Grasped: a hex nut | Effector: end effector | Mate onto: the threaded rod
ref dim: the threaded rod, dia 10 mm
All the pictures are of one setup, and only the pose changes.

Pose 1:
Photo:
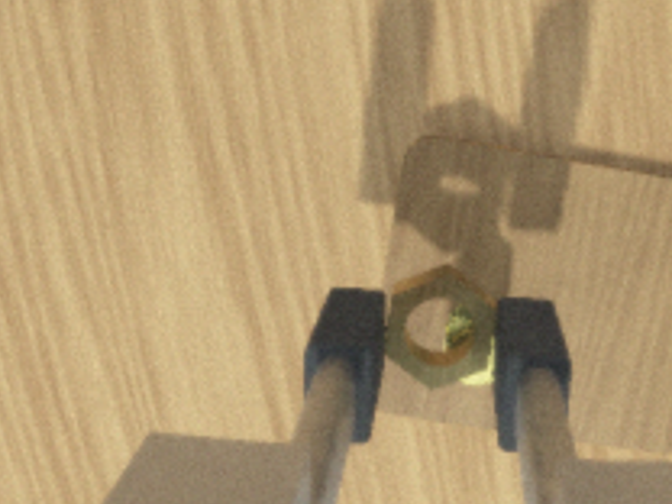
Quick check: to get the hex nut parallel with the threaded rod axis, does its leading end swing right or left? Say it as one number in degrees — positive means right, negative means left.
+2
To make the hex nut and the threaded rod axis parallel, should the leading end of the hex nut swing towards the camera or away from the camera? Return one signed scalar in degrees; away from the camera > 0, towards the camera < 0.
-3
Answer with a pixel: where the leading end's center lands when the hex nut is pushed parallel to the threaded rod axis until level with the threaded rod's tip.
x=439, y=315
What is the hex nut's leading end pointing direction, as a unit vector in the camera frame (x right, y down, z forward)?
[-0.10, -0.13, 0.99]

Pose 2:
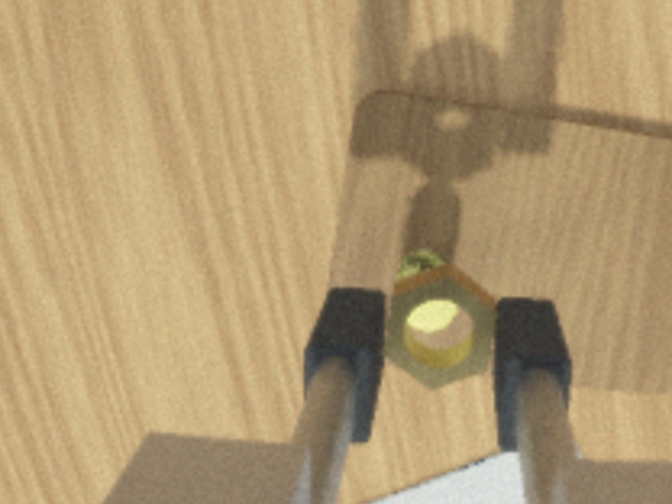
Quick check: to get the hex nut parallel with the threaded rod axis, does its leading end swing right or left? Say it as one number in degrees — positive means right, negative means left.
-4
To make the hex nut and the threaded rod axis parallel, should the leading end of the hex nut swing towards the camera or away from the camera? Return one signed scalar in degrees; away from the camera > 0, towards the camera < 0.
-5
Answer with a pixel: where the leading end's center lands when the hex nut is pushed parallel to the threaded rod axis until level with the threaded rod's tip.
x=436, y=291
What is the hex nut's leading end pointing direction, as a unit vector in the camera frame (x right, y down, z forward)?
[-0.07, -0.19, 0.98]

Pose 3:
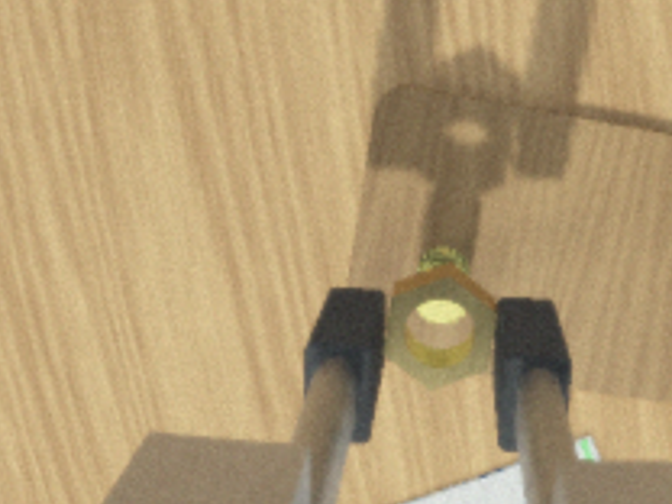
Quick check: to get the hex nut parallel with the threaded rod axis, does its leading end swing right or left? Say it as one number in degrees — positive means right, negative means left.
0
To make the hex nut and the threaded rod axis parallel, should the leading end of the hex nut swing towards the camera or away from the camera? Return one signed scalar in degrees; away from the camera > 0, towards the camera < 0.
0
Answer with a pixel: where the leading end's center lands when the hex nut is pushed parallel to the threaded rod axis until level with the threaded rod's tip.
x=441, y=297
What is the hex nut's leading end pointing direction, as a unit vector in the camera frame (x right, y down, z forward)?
[-0.07, -0.19, 0.98]

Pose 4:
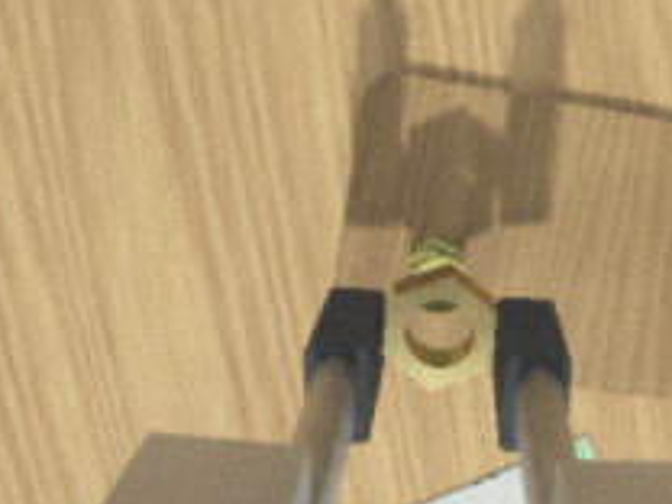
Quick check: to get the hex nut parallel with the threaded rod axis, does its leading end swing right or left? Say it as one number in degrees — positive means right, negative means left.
-5
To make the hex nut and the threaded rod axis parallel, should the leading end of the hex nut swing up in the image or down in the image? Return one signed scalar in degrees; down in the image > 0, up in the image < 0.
+3
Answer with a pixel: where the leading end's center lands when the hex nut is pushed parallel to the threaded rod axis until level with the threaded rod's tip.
x=439, y=311
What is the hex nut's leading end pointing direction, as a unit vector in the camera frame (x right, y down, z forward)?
[-0.07, -0.19, 0.98]
